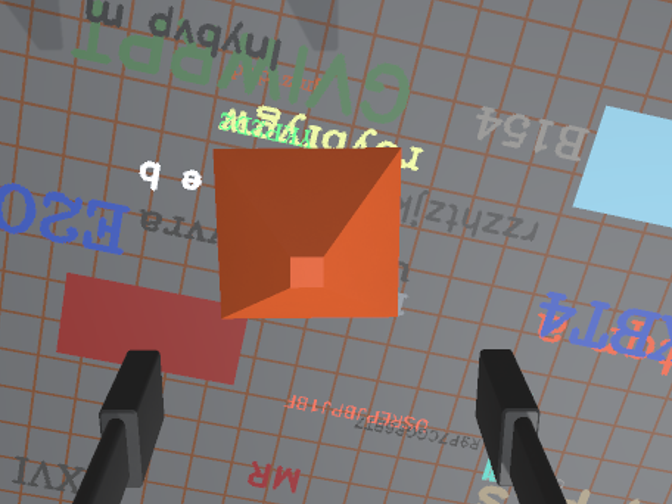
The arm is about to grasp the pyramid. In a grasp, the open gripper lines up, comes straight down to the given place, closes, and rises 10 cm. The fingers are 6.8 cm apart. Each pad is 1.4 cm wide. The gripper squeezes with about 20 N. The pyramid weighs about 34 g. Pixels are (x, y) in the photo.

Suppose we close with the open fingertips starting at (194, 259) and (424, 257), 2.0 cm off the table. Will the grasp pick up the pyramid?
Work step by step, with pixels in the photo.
Way in: clear.
The fingers overlap it by 0.7 cm from their tips.
They meet a corner or a slope.
That's too steep for friction to hold.
Answer: No
